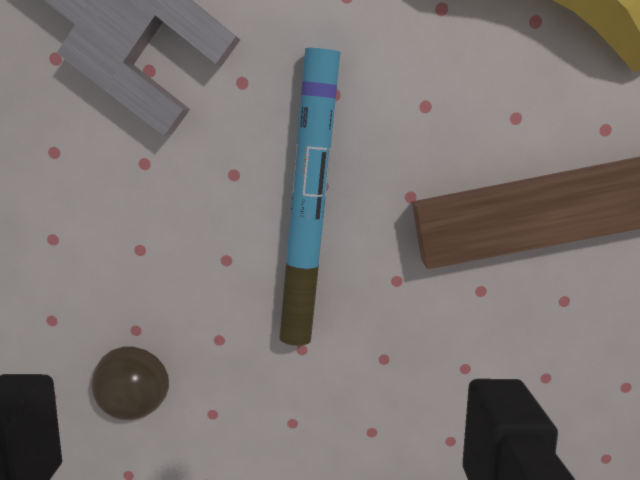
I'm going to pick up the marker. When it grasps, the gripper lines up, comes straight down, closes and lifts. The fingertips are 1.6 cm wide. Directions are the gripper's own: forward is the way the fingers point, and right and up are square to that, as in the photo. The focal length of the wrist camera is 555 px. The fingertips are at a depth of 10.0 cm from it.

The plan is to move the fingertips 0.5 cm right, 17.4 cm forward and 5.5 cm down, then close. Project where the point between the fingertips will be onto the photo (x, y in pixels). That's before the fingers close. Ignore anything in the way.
[309, 329]

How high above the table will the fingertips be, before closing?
0.7 cm

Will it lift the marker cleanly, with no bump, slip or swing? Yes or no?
Yes

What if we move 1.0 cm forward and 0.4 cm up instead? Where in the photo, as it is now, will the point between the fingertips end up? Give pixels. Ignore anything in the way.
[267, 377]

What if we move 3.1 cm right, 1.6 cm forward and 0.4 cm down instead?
[416, 397]
